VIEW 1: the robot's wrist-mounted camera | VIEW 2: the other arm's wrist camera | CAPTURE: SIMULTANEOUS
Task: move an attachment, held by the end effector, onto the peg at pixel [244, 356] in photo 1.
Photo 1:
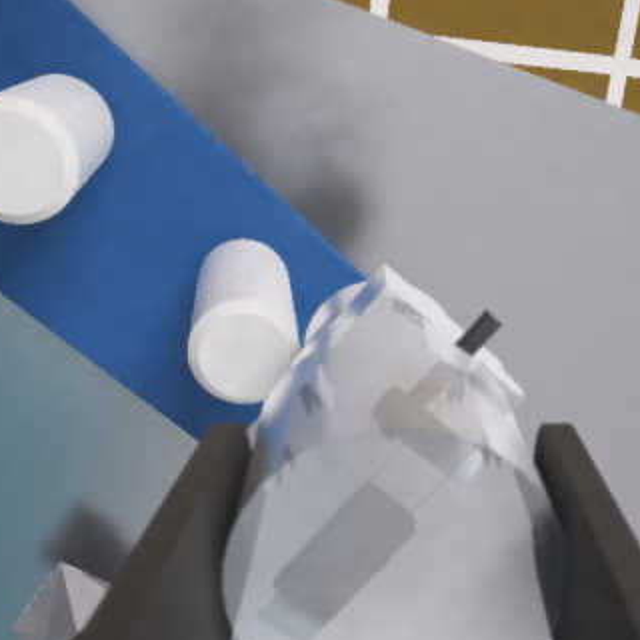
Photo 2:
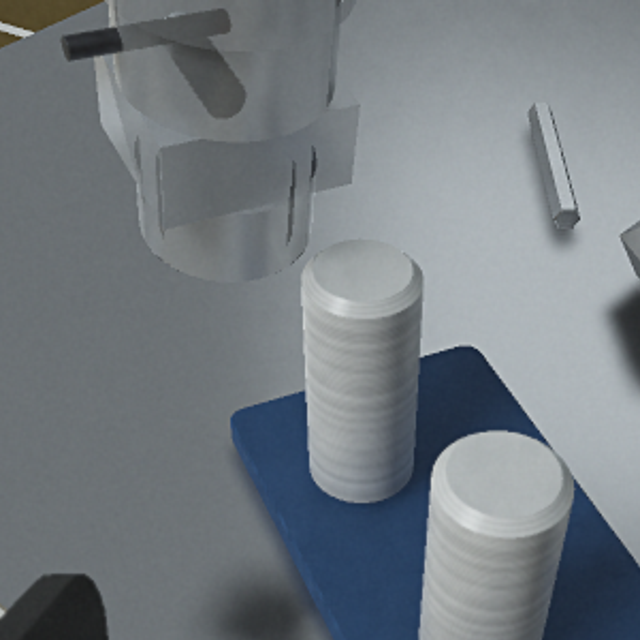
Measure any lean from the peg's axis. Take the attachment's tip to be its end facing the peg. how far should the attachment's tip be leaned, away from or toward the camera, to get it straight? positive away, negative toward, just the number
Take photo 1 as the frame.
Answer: -4°

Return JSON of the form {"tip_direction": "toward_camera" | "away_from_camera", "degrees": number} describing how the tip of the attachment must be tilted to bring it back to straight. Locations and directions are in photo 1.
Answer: {"tip_direction": "toward_camera", "degrees": 4}

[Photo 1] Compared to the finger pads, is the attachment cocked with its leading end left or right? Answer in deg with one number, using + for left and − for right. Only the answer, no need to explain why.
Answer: 3

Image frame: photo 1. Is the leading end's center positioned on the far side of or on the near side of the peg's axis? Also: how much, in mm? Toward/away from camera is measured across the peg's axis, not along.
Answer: far side, 4.2 mm

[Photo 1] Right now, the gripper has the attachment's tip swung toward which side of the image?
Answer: Right
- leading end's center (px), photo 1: [380, 355]
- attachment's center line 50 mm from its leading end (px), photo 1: [388, 469]
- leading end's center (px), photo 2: [226, 223]
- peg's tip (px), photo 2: [362, 269]
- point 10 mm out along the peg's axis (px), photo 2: [363, 219]
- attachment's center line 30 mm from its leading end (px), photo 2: [226, 67]
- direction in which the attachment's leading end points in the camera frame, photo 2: [-0.14, 0.56, 0.82]
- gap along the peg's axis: 1.9 mm
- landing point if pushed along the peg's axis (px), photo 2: [227, 233]
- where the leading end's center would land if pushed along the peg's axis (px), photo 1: [378, 351]

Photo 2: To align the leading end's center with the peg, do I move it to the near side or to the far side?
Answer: near side

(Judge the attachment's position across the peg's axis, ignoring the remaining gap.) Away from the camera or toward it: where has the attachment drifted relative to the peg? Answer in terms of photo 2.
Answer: Away from it

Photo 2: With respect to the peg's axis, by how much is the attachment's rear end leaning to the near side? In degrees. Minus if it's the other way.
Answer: 5
